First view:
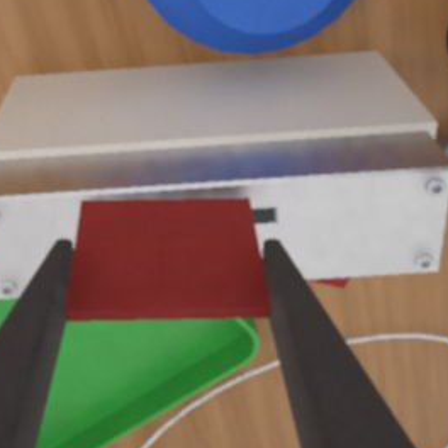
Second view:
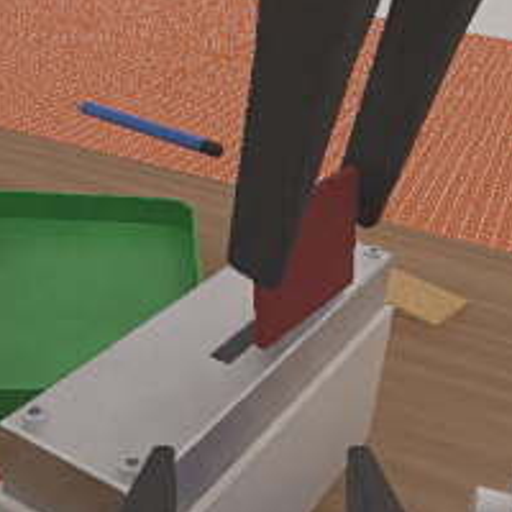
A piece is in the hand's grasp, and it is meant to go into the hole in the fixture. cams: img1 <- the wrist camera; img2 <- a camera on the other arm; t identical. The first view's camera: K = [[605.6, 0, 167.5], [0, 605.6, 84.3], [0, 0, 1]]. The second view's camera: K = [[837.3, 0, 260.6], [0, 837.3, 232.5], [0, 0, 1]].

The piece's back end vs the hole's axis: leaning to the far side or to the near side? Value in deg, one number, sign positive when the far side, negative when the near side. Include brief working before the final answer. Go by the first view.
If it were straight, the piece would be seen about 37° from end-on
It's seen about 44° from end-on
Its back end leans 44 - 37 = 7° to the far side, so its leading end points to the near side
So: +7
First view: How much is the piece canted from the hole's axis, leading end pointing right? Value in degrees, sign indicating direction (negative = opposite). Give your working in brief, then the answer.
Leading end at (165, 203)
30 mm back along its center line: (168, 292)
If it were straight, that would be at (166, 281)
The difference has a component of 0.9 px right
At about 4.25 px/mm, that's 0.9 / 4.25 = 0.2 mm
Its back end leans asin(0.2 / 30) = 0° that way
So: 0
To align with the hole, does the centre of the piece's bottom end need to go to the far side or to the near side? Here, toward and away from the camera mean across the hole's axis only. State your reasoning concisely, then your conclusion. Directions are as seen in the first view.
The first view: leading end at (165, 203), hole at (191, 221)
The second view: leading end at (307, 312), hole at (267, 319)
Let g be the gap along the axis, d the offset away from the first view's camera, and s the offset to the right in the first view
s ≈ -7.1 mm
In the first view it looks -5.5 mm out along the axis: 0.62 g + 0.78 d + 0.02 s = -5.5
In the second view it looks 10.9 mm across the axis (right is positive): -0.88 d - 0.47 s = 10.9
Solving: g = 2.2 mm, d = -8.6 mm
So: far side
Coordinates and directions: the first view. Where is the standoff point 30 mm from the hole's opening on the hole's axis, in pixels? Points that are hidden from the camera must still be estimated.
(197, 300)
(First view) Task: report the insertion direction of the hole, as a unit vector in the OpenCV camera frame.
[-0.01, -0.43, 0.90]
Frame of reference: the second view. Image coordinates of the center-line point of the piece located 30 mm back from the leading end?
(309, 212)
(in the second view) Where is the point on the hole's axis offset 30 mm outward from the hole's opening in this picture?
(279, 221)
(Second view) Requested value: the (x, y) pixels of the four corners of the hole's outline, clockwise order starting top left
(210, 355), (299, 282), (316, 288), (228, 363)
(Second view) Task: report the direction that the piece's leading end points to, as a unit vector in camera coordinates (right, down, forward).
[0.00, 0.92, 0.39]
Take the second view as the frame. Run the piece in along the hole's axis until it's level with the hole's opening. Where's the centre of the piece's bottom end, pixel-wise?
(306, 319)
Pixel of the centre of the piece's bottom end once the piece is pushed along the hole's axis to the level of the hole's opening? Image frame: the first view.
(165, 198)
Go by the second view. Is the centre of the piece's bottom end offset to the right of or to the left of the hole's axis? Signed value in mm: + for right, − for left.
+10.8
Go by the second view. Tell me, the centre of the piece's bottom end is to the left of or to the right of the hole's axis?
right
